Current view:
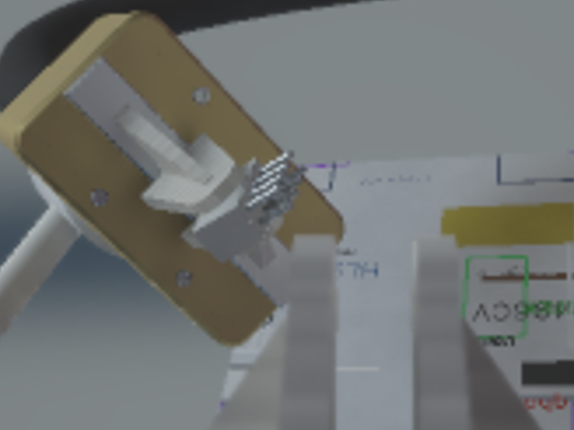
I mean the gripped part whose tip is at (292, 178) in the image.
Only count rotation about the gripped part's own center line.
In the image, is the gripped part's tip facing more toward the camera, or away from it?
Toward
